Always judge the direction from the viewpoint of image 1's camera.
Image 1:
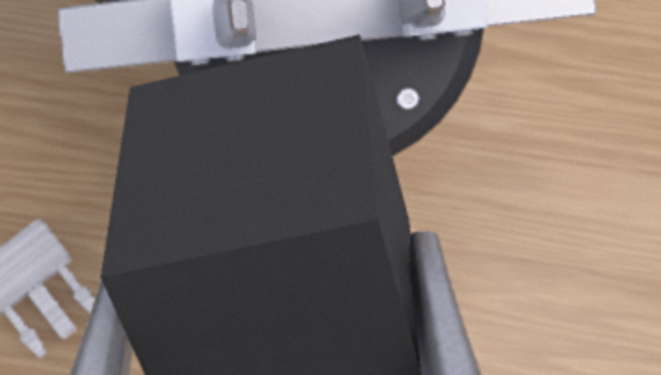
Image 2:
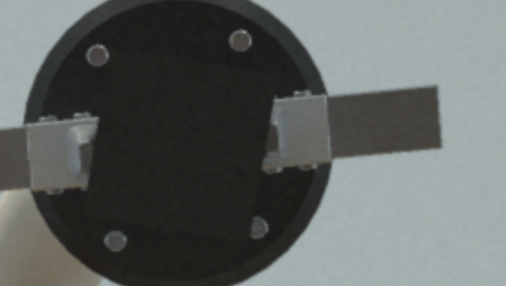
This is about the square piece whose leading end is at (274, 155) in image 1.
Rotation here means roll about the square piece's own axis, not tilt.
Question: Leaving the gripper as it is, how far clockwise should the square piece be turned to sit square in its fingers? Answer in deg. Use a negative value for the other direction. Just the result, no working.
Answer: 15
